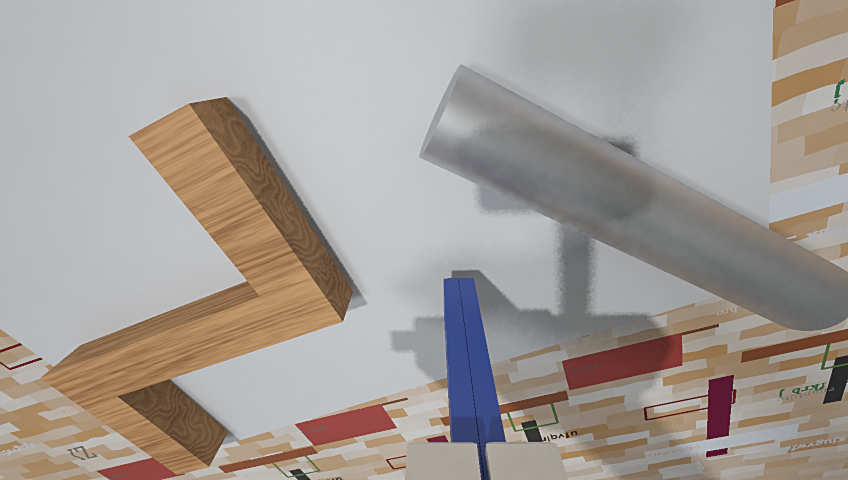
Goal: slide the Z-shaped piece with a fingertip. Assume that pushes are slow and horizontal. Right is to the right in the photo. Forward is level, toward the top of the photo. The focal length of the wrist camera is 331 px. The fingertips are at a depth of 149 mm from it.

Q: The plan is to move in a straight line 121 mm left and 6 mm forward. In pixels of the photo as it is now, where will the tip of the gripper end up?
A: [188, 276]

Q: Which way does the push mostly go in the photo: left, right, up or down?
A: left

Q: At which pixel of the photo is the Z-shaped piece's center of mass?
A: [195, 334]

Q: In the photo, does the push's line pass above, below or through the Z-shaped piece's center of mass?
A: Above it

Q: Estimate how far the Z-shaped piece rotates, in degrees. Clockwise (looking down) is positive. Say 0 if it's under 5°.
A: -17

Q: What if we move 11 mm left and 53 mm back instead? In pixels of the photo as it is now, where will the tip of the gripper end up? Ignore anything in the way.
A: [431, 371]
